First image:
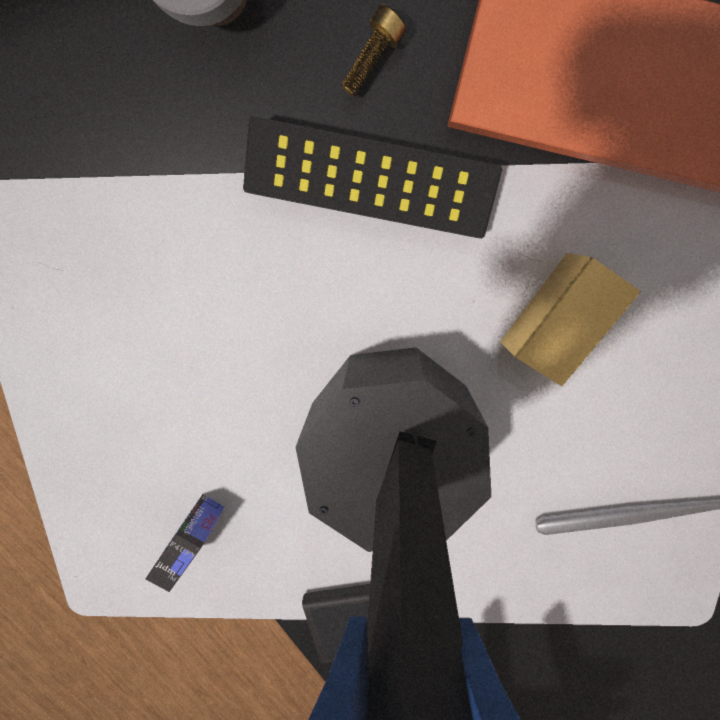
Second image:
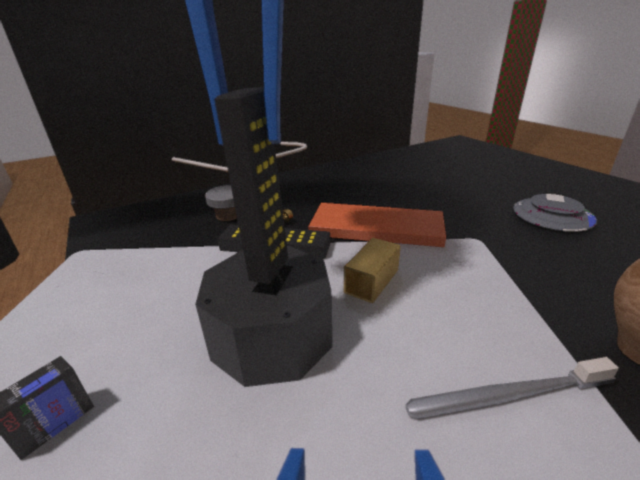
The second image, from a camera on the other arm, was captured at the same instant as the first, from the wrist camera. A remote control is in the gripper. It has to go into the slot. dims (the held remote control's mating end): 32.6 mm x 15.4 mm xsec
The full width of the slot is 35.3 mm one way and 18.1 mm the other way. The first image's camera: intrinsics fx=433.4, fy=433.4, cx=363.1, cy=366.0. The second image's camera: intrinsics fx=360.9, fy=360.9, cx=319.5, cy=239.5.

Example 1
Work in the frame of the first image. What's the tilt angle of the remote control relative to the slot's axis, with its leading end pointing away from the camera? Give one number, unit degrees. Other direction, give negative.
1
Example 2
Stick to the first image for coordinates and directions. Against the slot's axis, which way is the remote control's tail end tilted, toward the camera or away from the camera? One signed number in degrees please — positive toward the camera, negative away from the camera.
1
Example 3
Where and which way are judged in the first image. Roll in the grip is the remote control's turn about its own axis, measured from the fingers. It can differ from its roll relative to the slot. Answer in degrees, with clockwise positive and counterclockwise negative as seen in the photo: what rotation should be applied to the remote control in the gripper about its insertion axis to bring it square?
-21°
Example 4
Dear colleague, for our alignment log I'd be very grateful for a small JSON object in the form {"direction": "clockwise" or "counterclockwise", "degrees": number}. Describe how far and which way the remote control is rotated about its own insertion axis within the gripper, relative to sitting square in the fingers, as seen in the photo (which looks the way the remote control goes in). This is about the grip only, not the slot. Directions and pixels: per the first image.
{"direction": "clockwise", "degrees": 21}
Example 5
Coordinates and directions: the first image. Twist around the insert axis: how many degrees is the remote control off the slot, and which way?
2°, clockwise
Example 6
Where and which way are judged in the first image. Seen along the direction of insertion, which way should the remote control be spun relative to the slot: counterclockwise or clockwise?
It should be spun counterclockwise.
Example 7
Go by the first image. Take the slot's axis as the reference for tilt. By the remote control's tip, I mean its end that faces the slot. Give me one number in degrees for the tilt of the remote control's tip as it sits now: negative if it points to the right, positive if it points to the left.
-2°
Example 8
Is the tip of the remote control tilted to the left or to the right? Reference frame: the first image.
The tip is tilted to the right.
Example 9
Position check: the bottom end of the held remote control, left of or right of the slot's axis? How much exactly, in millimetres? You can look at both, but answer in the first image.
Left, 2 mm
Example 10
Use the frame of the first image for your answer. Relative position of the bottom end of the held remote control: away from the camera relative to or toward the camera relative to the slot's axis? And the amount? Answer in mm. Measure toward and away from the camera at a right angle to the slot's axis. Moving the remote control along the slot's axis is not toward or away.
Toward, 1 mm
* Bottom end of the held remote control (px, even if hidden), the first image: [403, 473]
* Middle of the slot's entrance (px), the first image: [407, 468]
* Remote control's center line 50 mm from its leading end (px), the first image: [405, 549]
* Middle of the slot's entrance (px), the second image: [273, 278]
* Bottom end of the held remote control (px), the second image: [269, 270]
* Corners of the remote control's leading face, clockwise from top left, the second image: [270, 258], [286, 260], [269, 284], [252, 281]
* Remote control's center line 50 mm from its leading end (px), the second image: [259, 205]
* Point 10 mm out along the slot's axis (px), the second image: [272, 266]
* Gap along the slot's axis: 6 mm
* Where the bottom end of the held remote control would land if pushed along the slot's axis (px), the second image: [270, 277]
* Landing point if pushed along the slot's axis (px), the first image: [402, 466]
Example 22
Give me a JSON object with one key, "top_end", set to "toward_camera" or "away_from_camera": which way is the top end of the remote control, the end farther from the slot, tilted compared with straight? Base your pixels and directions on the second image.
{"top_end": "away_from_camera"}
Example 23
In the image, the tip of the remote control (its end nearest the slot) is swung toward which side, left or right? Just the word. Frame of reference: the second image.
right
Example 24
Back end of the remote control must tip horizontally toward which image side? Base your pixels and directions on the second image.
Right
